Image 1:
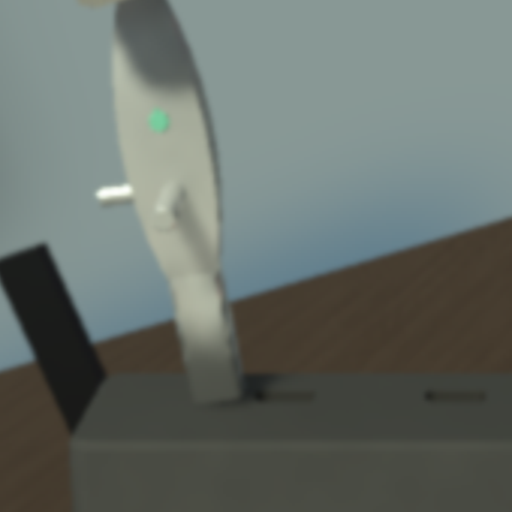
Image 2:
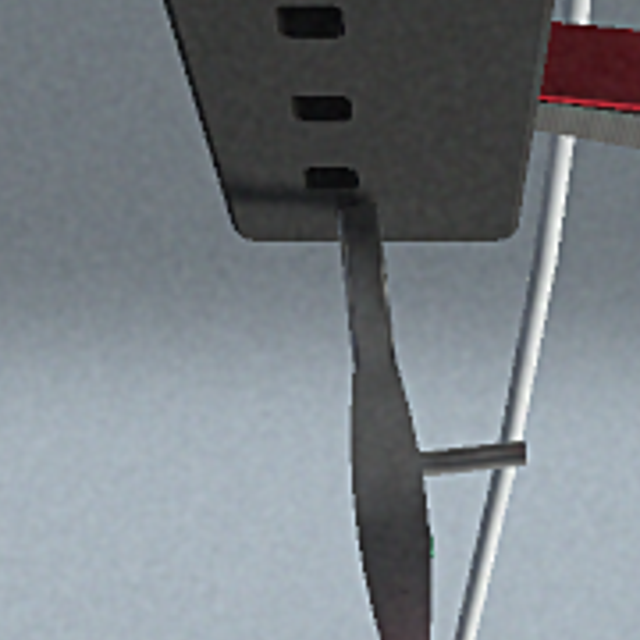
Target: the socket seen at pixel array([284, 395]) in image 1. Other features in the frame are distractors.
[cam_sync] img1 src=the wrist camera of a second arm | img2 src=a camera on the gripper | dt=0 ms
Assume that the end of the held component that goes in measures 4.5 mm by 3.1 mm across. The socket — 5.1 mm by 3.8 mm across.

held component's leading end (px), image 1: (219, 395)
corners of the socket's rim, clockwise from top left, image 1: (257, 389), (314, 389), (312, 401), (254, 401)
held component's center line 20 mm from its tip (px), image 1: (174, 171)
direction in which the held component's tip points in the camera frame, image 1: [0.14, 0.89, 0.43]
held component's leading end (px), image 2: (357, 209)
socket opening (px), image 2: (329, 179)
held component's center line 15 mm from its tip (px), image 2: (380, 414)
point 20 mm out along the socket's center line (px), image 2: (328, 459)
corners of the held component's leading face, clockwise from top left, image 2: (335, 207), (378, 202), (379, 211), (337, 216)
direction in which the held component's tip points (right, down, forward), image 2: [-0.11, -0.99, -0.07]
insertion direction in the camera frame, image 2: [0.01, -1.00, 0.07]
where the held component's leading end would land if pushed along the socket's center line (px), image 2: (357, 201)
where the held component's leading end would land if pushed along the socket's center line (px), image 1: (219, 401)

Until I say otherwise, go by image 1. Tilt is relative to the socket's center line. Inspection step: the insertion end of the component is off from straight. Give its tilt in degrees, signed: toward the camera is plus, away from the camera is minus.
-6°

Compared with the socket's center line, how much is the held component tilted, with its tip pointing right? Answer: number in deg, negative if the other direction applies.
9

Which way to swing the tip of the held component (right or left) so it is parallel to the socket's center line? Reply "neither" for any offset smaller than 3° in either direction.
left

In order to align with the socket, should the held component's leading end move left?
no

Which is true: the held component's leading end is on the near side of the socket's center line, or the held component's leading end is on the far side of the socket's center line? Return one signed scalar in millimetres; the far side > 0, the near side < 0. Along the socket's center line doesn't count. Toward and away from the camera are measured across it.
-1.3

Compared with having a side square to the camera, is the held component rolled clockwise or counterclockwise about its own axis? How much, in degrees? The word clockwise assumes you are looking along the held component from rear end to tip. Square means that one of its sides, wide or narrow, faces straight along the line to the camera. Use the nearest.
9° clockwise
